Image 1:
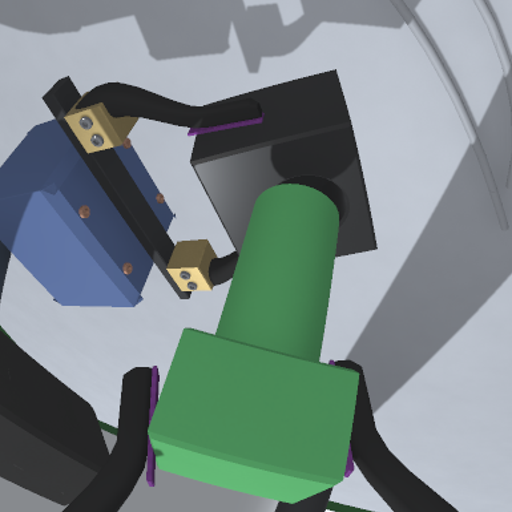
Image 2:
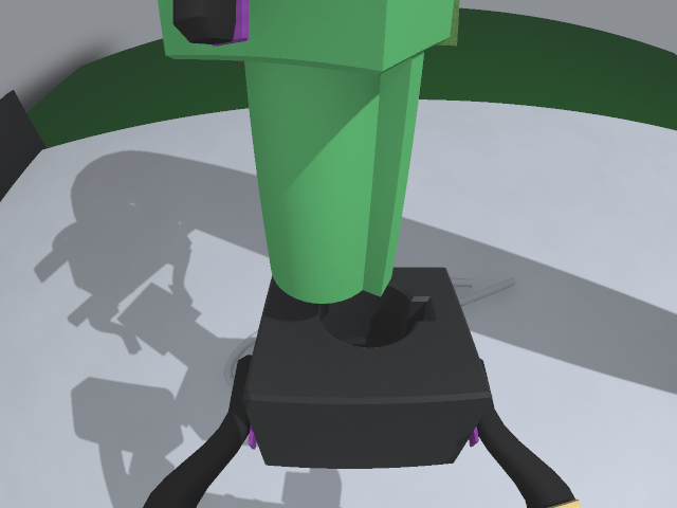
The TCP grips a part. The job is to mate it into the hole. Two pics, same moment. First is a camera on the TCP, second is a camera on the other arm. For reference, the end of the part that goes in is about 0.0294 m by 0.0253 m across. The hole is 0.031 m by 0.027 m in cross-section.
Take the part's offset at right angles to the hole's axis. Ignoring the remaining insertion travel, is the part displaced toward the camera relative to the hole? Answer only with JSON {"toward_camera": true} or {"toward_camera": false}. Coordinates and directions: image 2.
{"toward_camera": true}
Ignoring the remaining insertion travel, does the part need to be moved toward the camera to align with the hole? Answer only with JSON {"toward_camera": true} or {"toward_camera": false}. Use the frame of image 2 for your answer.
{"toward_camera": false}
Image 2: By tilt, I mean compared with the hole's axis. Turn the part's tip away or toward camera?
toward
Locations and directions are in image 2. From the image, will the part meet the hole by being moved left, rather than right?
No
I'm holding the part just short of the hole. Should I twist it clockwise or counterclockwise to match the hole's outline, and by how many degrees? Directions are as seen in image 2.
Counterclockwise, 27 degrees.
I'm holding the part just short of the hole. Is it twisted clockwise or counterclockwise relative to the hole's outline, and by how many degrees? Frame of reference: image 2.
Clockwise, 27 degrees.
